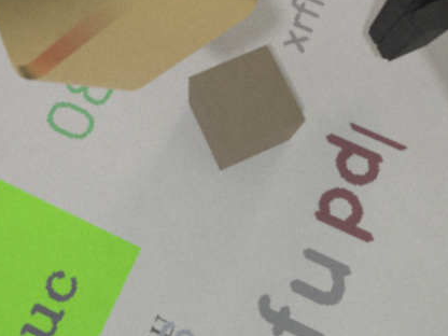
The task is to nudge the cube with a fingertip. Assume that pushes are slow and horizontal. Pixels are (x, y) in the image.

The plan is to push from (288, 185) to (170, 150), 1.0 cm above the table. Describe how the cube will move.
It slides, and turns clockwise by about 35° (seen from above).
